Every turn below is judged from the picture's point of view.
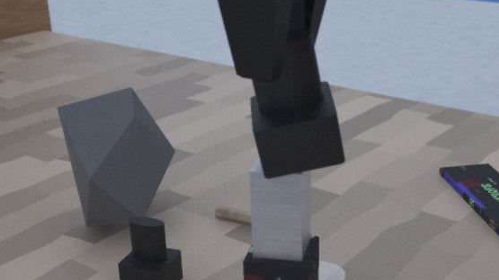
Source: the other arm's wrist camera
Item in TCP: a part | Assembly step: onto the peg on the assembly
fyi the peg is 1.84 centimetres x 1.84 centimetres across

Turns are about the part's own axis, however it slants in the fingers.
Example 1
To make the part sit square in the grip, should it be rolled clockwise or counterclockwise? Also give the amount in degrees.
29° clockwise
